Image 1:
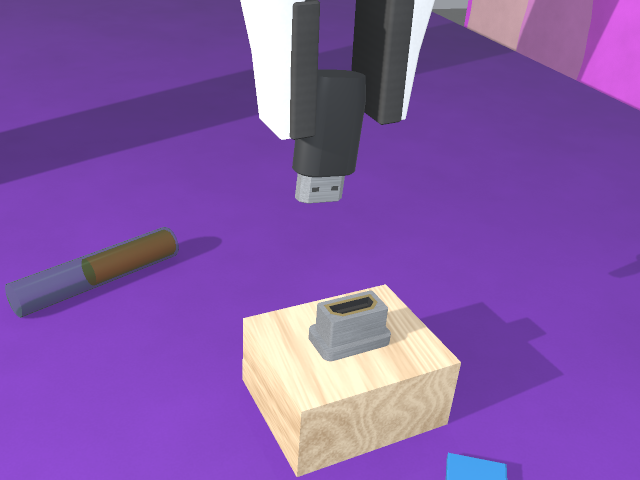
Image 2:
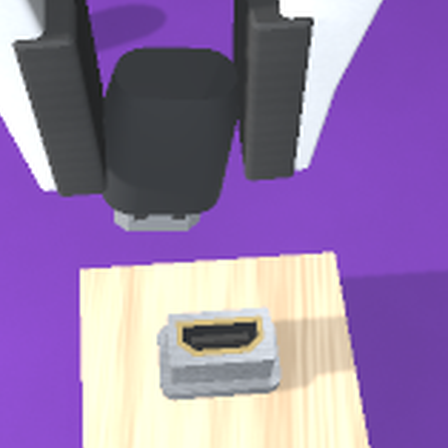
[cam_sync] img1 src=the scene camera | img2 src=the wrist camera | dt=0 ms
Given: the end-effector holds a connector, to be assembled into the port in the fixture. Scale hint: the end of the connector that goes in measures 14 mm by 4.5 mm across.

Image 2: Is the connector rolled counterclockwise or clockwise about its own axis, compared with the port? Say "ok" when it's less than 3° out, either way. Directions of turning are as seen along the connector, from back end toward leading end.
ok

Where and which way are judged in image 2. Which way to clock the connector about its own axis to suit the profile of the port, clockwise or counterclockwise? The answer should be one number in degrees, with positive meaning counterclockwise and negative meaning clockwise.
0

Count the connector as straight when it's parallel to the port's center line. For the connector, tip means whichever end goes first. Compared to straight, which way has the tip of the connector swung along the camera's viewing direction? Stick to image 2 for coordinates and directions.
Toward the camera

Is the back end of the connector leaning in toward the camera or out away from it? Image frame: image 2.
away

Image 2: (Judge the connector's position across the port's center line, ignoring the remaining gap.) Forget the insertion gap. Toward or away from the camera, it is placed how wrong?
Too far away from the camera

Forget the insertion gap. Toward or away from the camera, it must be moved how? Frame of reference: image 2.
Toward the camera

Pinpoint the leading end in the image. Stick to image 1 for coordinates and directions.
(319, 199)

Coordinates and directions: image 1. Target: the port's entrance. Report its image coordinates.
(352, 305)

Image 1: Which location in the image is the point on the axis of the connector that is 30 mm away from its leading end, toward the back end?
(333, 97)

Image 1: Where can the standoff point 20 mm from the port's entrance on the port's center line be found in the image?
(358, 252)

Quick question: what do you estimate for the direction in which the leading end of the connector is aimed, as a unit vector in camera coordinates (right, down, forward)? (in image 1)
[-0.12, 0.90, 0.42]

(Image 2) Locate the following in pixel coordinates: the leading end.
(156, 220)

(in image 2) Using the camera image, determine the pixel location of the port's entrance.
(220, 336)

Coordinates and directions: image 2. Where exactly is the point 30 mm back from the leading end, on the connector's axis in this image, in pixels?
(172, 104)

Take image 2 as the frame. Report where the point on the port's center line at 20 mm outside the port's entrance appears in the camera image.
(224, 293)

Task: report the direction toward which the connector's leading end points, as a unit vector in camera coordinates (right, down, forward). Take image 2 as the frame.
[-0.10, 0.58, 0.81]

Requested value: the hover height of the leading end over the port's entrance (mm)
36.9 mm

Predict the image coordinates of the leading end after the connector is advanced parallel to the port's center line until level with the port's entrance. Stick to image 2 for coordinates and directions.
(160, 311)

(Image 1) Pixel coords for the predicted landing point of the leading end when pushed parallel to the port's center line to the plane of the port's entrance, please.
(312, 302)
